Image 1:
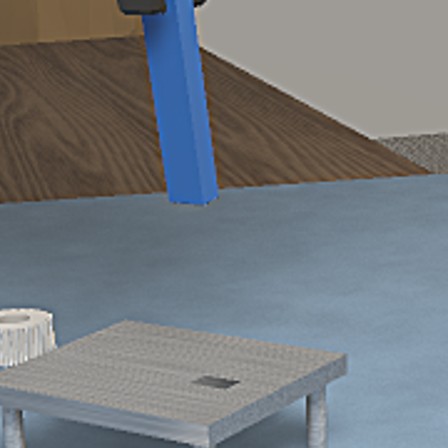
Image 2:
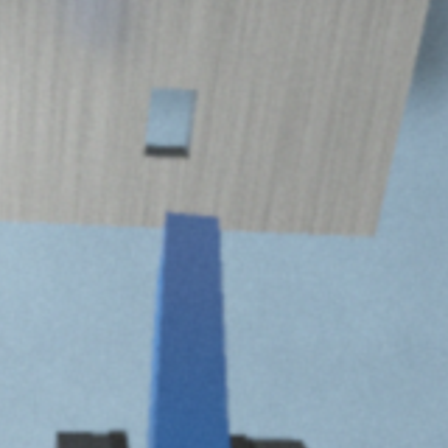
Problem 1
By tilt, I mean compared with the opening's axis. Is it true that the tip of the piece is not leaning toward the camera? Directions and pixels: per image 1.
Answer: Yes
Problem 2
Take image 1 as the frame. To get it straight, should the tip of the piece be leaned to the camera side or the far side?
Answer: Lean it 6° to the camera side.
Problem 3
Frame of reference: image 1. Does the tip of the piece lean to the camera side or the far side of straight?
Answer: It leans to the far side, by 6°.
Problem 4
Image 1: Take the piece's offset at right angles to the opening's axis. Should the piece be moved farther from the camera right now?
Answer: Yes
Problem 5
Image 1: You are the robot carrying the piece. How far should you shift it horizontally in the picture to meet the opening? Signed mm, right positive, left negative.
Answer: +3 mm
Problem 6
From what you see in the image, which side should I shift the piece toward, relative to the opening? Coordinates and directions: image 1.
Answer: The right
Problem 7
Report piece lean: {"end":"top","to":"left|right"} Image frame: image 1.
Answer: {"end":"top","to":"left"}
